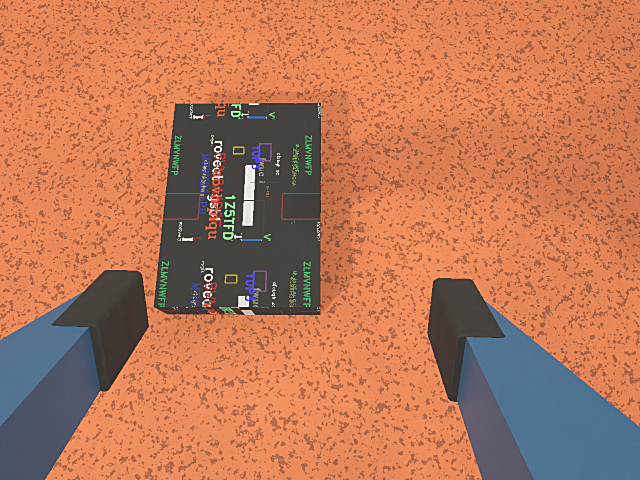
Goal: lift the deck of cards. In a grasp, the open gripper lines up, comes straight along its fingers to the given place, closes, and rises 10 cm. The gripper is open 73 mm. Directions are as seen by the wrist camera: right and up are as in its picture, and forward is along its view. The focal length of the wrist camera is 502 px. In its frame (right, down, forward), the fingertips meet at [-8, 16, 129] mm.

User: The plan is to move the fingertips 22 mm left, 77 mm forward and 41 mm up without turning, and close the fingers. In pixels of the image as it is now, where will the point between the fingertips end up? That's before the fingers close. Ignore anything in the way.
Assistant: [246, 179]

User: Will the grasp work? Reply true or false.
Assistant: true
